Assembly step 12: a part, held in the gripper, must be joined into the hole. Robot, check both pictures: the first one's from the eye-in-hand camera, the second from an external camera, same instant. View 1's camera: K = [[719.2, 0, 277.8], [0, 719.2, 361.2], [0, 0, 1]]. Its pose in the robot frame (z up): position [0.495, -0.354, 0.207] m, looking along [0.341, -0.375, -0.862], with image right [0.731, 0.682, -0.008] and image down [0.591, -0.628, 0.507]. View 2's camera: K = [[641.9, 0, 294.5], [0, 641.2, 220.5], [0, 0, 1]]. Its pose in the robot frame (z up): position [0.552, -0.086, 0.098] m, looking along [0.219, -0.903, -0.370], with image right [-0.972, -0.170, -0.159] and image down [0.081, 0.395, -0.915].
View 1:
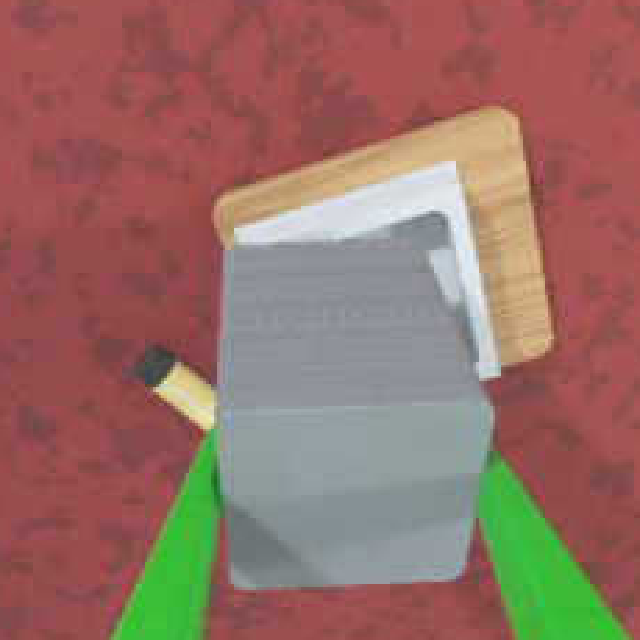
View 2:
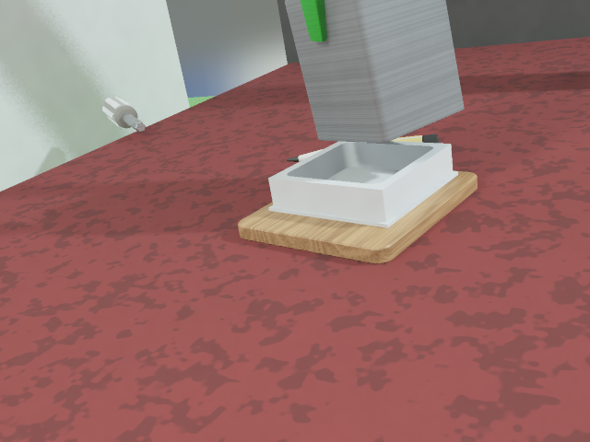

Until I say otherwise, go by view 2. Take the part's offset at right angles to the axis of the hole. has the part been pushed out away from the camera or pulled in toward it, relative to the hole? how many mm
pushed out away from the camera, 7.2 mm
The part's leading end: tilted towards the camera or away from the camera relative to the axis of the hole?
Towards
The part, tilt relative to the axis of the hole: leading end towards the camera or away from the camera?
Towards
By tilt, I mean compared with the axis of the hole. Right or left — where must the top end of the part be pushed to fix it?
It must be pushed to the right.
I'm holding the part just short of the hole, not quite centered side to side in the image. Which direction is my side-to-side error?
Rightward.
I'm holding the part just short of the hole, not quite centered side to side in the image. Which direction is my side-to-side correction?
Leftward.
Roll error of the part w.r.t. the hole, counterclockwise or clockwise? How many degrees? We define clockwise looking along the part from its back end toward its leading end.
17 degrees clockwise
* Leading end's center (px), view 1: [322, 325]
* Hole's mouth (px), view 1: [375, 317]
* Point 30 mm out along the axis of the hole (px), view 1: [386, 363]
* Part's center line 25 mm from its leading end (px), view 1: [330, 374]
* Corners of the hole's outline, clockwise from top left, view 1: [261, 263], [446, 206], [481, 366], [315, 410]
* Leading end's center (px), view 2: [389, 124]
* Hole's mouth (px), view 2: [360, 160]
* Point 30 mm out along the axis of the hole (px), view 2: [353, 105]
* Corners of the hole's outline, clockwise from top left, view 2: [282, 175], [345, 141], [436, 146], [378, 184]
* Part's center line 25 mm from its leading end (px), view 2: [379, 78]
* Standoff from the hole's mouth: 15.4 mm
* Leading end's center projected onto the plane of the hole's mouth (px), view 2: [392, 152]
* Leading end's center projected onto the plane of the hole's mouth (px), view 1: [320, 303]
